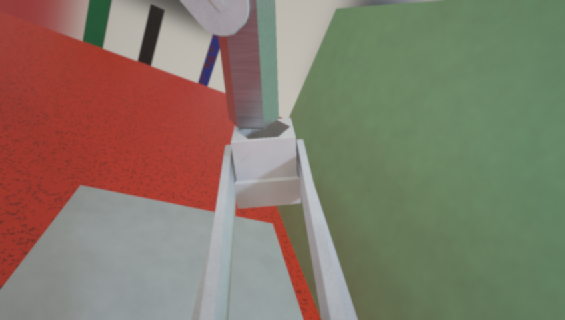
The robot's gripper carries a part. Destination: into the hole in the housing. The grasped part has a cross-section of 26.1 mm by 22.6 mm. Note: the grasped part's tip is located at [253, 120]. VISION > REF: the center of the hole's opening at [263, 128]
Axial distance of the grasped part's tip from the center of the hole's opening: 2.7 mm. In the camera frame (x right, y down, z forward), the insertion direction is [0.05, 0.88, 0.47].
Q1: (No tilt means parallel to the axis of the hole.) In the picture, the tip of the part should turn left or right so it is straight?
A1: right

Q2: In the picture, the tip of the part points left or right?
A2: left

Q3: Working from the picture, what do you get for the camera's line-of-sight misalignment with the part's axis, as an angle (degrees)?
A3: 67

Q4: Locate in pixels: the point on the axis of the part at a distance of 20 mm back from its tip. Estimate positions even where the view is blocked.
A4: [250, 82]

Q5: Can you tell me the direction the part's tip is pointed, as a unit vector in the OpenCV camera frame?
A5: [0.02, 0.86, 0.51]

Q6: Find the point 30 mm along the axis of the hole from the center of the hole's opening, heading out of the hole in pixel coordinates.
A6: [257, 67]

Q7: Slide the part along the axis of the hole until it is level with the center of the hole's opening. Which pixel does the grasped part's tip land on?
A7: [254, 125]

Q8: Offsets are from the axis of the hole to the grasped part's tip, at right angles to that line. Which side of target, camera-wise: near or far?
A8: Far.

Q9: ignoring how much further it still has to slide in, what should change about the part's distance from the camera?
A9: make it closer
